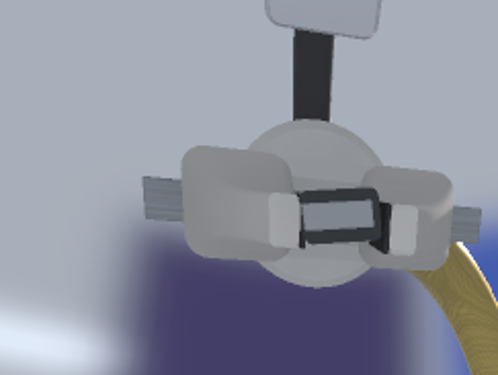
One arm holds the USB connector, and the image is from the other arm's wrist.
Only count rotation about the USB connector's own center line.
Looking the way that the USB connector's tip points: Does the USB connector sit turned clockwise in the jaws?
yes
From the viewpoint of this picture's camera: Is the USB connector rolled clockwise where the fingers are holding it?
no
